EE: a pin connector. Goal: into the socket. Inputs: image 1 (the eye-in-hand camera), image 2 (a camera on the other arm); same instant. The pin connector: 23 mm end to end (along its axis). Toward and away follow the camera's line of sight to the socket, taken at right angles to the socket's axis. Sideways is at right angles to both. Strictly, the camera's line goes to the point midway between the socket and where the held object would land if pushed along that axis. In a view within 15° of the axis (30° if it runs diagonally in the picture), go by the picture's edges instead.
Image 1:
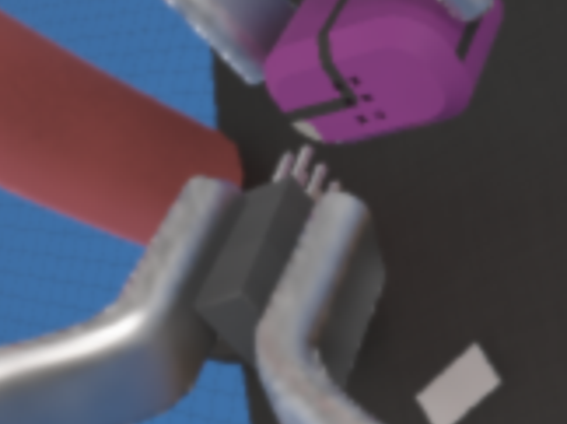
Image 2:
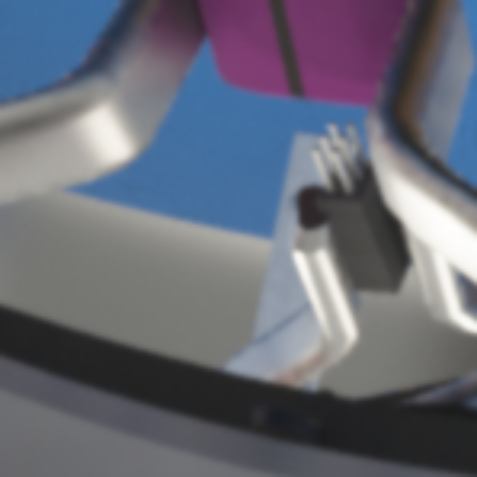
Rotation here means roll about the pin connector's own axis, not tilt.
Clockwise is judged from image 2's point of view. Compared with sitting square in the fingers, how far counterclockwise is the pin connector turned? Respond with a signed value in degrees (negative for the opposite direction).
-26
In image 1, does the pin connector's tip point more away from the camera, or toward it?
away
